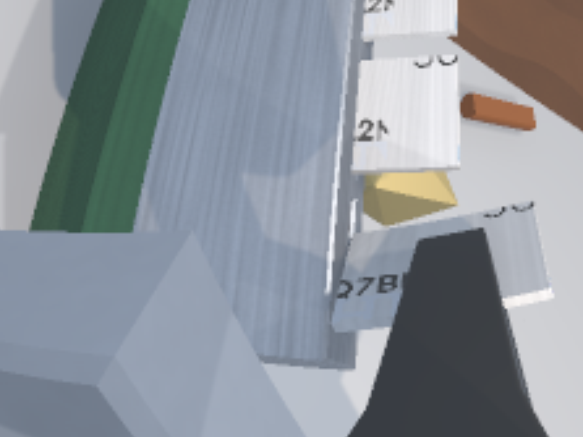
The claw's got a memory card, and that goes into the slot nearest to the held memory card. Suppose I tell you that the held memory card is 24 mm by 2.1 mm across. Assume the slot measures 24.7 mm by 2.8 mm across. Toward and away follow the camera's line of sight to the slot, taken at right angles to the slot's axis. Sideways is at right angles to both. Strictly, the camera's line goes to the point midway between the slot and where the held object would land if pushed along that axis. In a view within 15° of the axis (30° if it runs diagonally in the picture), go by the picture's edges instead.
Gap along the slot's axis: 0.11 cm
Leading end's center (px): (343, 279)
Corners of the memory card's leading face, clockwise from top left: (351, 233), (355, 242), (334, 332), (329, 323)
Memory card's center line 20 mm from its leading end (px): (466, 261)
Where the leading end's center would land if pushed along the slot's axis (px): (337, 279)
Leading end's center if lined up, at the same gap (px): (355, 263)
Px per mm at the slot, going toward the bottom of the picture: 5.5
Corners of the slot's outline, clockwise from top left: (351, 196), (355, 201), (348, 331), (343, 328)
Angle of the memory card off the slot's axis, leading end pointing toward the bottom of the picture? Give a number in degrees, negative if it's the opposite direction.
8
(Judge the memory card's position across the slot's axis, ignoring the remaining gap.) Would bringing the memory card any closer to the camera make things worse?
Yes
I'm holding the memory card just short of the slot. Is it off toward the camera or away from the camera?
It's off toward the camera.
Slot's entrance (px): (349, 262)
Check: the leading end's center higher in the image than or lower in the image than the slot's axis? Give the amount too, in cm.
Lower, 0.30 cm
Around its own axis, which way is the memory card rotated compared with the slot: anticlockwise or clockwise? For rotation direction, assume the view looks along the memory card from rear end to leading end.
Clockwise
